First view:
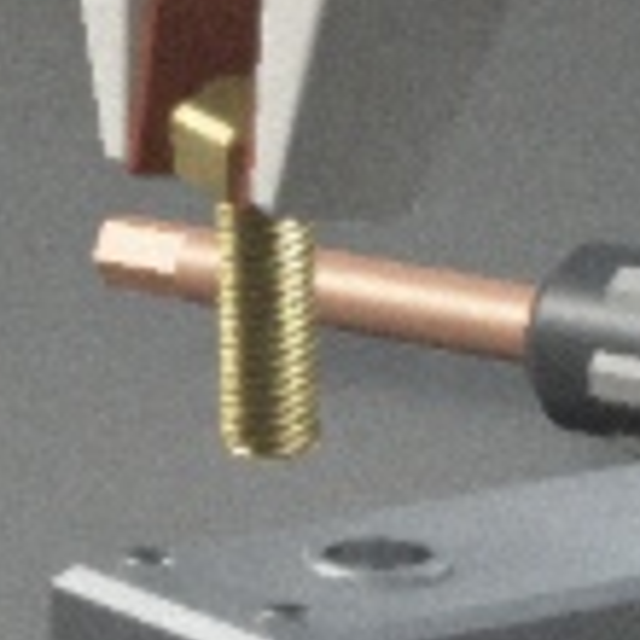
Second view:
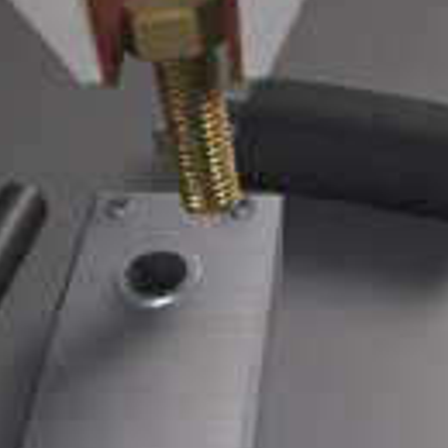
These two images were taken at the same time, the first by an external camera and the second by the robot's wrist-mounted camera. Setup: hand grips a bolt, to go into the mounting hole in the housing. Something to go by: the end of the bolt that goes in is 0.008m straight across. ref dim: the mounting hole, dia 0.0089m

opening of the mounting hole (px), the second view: (156, 271)
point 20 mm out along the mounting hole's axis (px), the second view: (139, 155)
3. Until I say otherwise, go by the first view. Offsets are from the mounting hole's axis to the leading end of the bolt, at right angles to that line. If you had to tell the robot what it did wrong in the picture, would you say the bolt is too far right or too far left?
I'd say it's too far left.
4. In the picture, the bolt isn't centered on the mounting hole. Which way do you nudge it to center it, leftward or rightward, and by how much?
Rightward, 9 mm
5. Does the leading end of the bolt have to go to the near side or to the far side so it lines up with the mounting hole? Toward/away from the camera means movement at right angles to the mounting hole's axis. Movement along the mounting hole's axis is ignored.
near side
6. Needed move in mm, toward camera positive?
3 mm
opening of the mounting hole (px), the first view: (377, 554)
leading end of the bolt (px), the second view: (211, 202)
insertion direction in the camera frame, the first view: [0.00, 0.98, 0.20]
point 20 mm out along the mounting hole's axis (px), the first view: (381, 310)
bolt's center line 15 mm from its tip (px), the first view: (267, 270)
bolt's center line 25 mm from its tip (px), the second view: (179, 31)
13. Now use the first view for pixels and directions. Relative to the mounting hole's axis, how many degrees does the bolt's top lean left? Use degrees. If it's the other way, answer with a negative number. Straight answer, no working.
+2
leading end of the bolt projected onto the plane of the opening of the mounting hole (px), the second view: (214, 247)
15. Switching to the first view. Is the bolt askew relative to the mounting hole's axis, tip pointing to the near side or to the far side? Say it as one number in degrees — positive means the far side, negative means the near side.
+10
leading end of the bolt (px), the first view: (271, 442)
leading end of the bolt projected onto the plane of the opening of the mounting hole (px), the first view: (270, 542)
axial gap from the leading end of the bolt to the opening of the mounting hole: 8 mm
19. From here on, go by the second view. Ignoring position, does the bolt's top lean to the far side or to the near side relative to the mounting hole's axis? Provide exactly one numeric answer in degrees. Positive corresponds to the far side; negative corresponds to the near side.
+9
